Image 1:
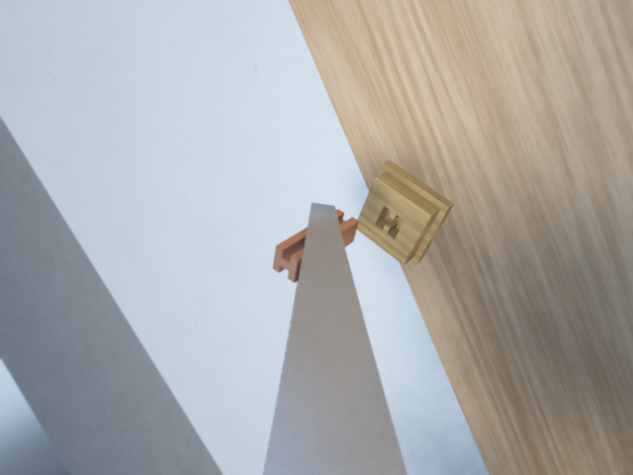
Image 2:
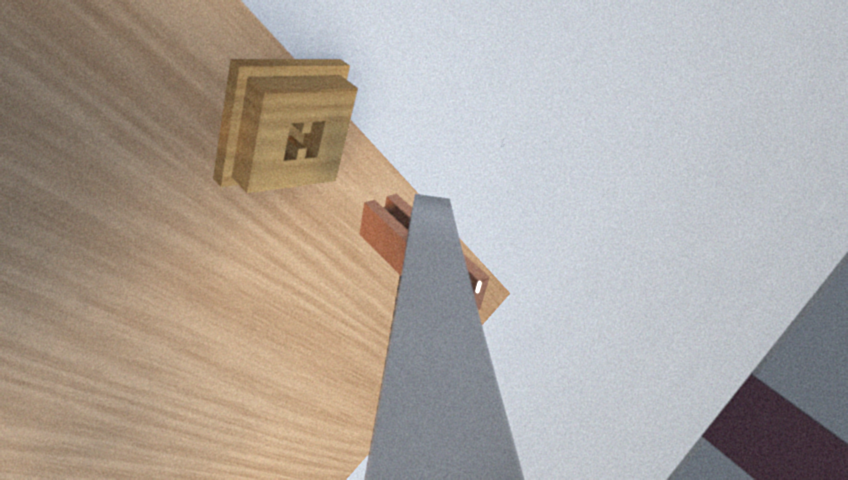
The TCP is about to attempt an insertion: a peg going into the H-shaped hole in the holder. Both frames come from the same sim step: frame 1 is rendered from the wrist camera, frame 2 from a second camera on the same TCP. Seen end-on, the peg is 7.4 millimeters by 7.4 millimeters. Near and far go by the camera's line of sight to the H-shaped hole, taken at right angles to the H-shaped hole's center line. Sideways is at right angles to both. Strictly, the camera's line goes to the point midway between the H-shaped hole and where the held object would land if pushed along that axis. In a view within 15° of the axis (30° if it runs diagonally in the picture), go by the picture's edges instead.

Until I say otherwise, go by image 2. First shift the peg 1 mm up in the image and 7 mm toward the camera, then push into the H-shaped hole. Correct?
No. Roll the peg 8° clockwise, as seen from its rear end. Then make that move, and guide it straight in.
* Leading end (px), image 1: [346, 225]
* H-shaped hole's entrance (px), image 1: [389, 222]
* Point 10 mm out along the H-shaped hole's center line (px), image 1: [371, 233]
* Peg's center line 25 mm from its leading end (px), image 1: [290, 260]
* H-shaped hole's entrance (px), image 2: [304, 140]
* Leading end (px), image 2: [377, 213]
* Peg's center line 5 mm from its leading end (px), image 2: [392, 227]
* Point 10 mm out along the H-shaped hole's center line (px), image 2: [333, 165]
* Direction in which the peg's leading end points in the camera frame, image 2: [-0.60, -0.56, 0.57]
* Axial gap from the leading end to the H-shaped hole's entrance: 20 mm
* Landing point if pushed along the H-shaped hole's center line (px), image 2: [317, 161]
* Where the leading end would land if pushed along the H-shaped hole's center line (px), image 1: [384, 202]
